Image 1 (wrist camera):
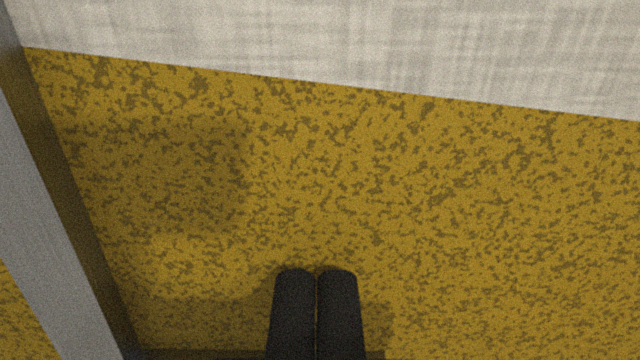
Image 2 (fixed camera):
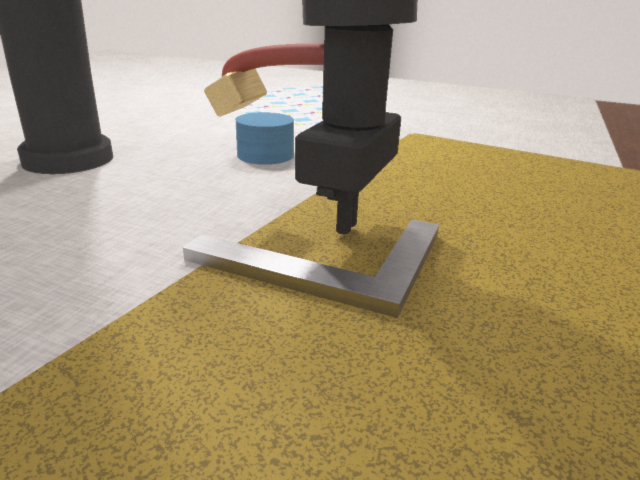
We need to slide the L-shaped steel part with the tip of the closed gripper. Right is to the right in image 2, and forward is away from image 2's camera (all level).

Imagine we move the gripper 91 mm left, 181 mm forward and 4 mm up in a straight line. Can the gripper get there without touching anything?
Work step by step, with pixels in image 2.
Path of the gripper's tip: [346, 228] to [257, 150]
Height above the table: 5 mm to 9 mm
After 156 mm, a finger hits the cylinder at [276, 125].
Answer: No.
